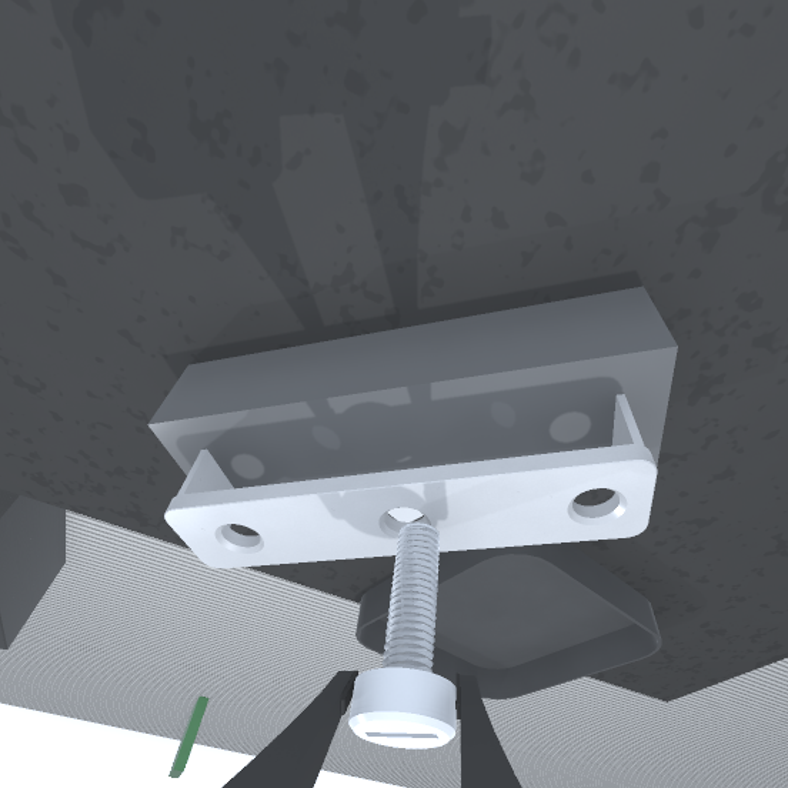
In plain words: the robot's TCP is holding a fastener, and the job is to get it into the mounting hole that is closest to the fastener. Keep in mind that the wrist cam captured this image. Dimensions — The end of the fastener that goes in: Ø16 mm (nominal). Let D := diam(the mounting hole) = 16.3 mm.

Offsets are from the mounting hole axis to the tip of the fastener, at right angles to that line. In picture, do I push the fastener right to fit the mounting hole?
No
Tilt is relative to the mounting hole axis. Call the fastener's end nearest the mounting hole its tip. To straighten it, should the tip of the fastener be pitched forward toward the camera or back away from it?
The tip should be pitched back away from the camera.
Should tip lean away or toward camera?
away
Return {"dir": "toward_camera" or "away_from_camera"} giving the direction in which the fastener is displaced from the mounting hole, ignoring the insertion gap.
{"dir": "toward_camera"}
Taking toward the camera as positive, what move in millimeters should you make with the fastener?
-2.3 mm
